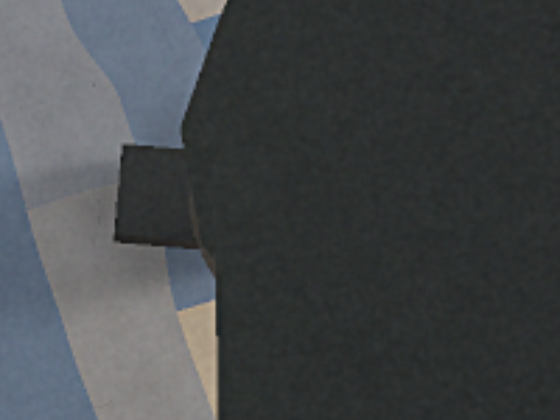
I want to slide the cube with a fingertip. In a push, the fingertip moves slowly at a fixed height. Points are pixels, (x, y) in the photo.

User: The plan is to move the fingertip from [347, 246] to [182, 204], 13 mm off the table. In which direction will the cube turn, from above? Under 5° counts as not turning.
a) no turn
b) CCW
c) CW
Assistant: a
